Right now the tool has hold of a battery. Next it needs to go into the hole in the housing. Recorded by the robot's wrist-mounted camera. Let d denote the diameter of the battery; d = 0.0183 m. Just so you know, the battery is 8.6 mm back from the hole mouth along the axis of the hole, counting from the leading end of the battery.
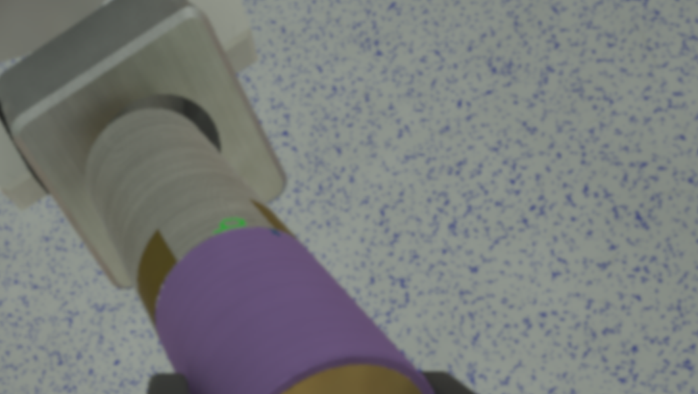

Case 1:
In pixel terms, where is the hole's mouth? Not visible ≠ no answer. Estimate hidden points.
(159, 158)
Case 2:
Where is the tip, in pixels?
(147, 170)
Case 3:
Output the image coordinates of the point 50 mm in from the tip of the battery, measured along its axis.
(271, 353)
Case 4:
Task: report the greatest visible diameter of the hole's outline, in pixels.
131 px
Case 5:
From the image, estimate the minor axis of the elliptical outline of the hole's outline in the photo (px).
117 px
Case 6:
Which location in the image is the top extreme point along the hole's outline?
(161, 94)
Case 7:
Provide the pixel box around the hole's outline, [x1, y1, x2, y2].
[96, 94, 220, 217]
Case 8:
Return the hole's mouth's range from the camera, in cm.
13.9 cm
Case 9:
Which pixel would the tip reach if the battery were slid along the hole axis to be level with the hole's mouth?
(133, 150)
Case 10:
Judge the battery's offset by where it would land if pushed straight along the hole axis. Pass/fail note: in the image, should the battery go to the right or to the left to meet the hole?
To the right
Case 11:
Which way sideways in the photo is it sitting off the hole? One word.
left
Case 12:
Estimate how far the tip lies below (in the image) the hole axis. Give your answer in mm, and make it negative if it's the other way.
-1.6
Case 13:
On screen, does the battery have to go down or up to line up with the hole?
Down
